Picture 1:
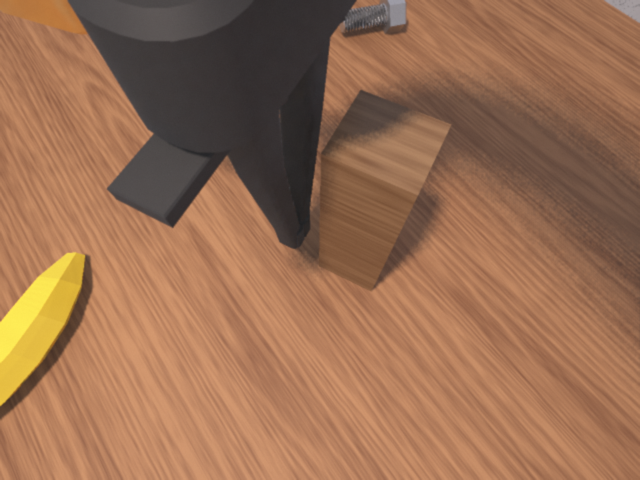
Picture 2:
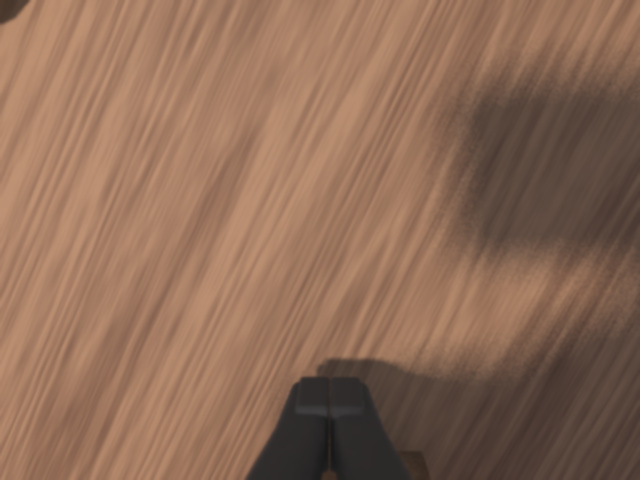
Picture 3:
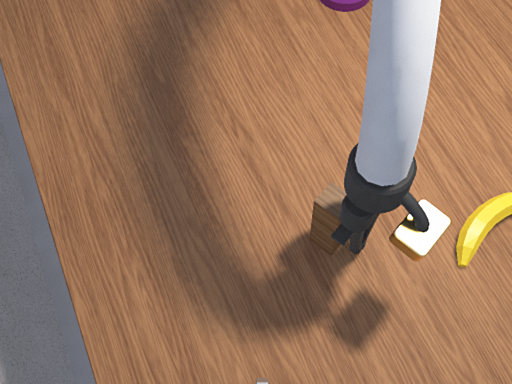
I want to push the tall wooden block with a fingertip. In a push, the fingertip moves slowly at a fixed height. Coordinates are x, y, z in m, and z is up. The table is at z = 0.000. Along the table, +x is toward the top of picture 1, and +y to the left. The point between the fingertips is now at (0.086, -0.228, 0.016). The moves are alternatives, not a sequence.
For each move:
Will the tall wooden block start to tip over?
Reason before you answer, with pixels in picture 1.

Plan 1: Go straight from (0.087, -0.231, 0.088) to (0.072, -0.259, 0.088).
Center of mass: (367, 214)
Path: (294, 159) to (362, 189)
The push is 0.088 m up, and the edge of the base is 0.018 m past the center of mass.
Tipping takes table friction over about 0.2, and most tables have more.
Answer: Yes

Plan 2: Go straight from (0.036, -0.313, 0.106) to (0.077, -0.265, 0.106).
Center of mass: (367, 214)
Path: (539, 257) to (383, 151)
The push is 0.106 m up, and the edge of the base is 0.019 m past the center of mass.
Tipping takes table friction over about 0.2, and most tables have more.
Answer: Yes
